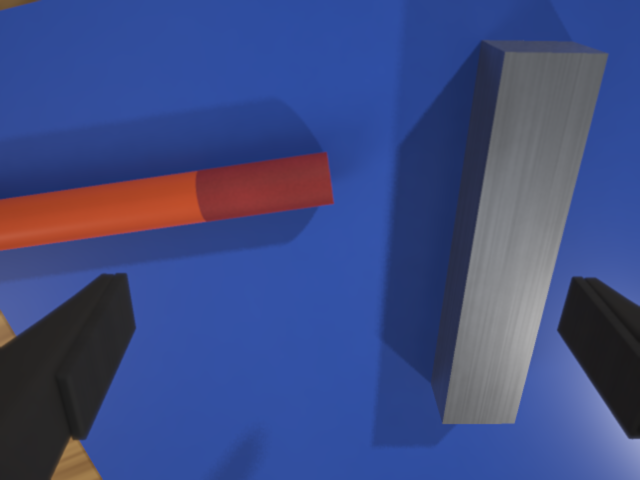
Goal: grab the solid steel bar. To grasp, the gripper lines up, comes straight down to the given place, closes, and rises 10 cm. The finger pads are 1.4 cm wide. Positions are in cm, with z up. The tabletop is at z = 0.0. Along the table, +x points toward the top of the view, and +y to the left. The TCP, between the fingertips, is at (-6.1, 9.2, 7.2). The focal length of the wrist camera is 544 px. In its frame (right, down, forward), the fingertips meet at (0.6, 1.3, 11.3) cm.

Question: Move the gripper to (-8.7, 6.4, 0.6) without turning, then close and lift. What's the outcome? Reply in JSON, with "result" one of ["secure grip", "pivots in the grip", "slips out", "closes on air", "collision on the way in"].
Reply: {"result": "secure grip"}

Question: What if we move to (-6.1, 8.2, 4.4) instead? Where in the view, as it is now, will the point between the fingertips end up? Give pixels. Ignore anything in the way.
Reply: (383, 239)

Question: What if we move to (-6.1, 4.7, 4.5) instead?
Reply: (518, 240)
